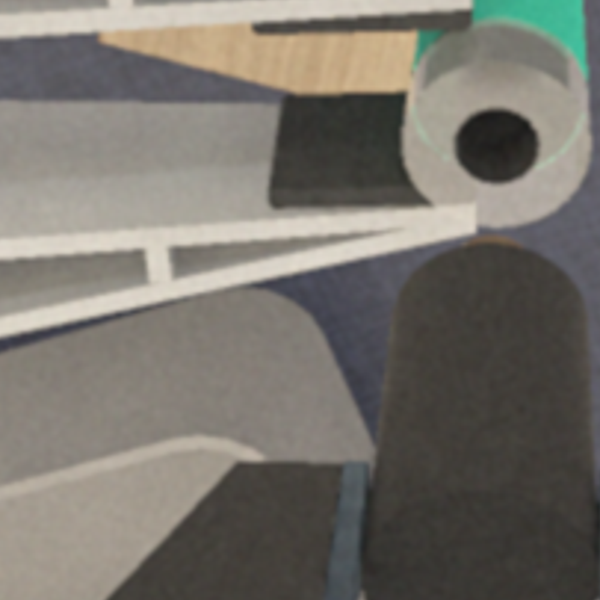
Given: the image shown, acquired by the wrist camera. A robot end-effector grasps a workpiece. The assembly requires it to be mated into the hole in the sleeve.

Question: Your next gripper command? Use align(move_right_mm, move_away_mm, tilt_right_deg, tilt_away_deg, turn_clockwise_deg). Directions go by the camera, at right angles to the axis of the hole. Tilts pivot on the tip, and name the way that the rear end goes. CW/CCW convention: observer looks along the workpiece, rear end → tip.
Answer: align(0.0, -0.1, 0, 0, 0)
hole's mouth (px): x=496, y=146
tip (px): x=492, y=271
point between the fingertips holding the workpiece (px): x=483, y=492
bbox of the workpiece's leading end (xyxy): [447, 233, 537, 308]
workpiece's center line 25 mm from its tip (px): x=482, y=539
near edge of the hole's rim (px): x=498, y=107
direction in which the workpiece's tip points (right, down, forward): [0.01, -0.54, 0.84]
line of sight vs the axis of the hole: 29 degrees
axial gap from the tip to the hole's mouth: 16.3 mm
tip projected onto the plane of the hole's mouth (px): x=496, y=148
